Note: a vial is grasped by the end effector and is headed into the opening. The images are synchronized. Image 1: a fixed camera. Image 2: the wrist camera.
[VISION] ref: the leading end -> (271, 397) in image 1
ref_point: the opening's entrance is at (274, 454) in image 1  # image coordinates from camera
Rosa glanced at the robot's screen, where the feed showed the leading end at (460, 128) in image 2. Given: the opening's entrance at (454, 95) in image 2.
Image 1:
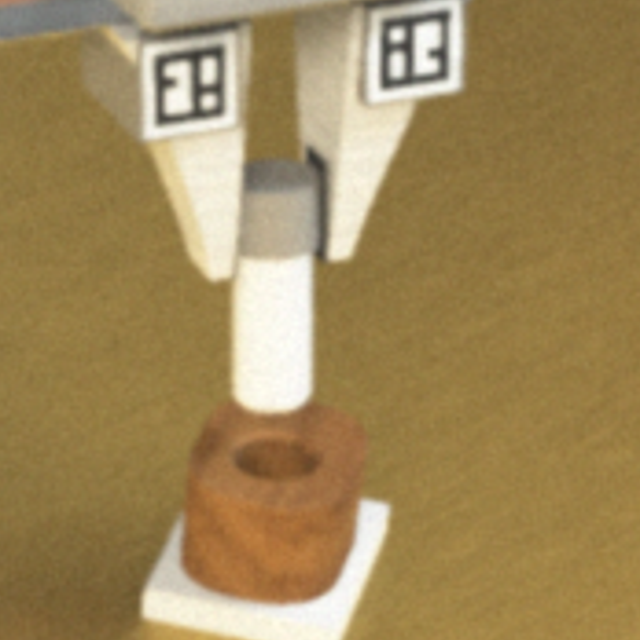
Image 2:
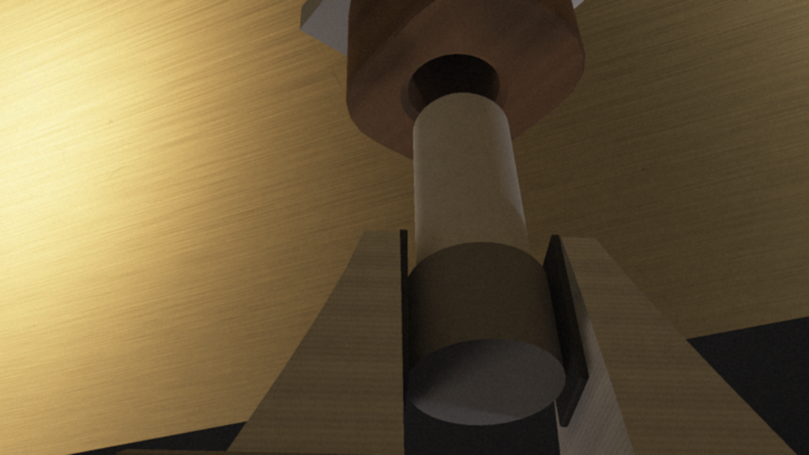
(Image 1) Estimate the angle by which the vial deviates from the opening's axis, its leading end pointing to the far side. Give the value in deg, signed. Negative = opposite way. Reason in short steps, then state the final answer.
If it were straight, the vial would be seen about 57° from end-on
It's seen about 65° from end-on
Its back end leans 65 - 57 = 8° to the far side, so its leading end points to the near side
Answer: -8
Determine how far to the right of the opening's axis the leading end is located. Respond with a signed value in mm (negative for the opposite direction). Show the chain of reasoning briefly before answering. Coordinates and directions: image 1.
Leading end at (271, 397), opening at (274, 454)
Gap along the axis ≈ 9.5 mm
Pushed straight in, it lands at (267, 445)
Its miss has a component of 8.8 px left
Scale that way ≈ 5.93 px/mm
Offset = 8.8 / 5.93 = 1.5 mm
Answer: -1.5
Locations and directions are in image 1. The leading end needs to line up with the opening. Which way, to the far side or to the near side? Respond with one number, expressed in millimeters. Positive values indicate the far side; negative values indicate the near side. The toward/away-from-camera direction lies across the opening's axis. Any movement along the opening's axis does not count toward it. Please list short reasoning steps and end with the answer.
Image 1: leading end at (271, 397), opening at (274, 454)
Image 2: leading end at (460, 128), opening at (454, 95)
Let g be the gap along the axis, d the offset away from image 1's camera, and s the offset to the right in image 1
s ≈ -1.5 mm
In image 1 it looks 9.5 mm out along the axis: 0.83 g + 0.55 d = 9.5
In image 2 it looks 4.4 mm out along the axis: 0.7 g - 0.59 d + 0.4 s = 4.4
Solving: g = 9.6 mm, d = 2.9 mm
Answer: -2.9
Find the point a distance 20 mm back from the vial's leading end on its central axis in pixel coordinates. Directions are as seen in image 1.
(272, 287)
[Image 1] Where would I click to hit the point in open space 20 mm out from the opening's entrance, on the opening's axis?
(285, 354)
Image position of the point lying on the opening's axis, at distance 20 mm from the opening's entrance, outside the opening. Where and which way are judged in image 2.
(464, 204)
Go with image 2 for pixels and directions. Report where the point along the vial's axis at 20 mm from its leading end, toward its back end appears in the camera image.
(470, 236)
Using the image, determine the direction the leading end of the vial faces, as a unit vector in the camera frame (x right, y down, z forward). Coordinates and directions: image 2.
[-0.01, -0.72, 0.70]
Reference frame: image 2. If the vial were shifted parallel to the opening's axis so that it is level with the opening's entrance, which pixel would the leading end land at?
(455, 78)
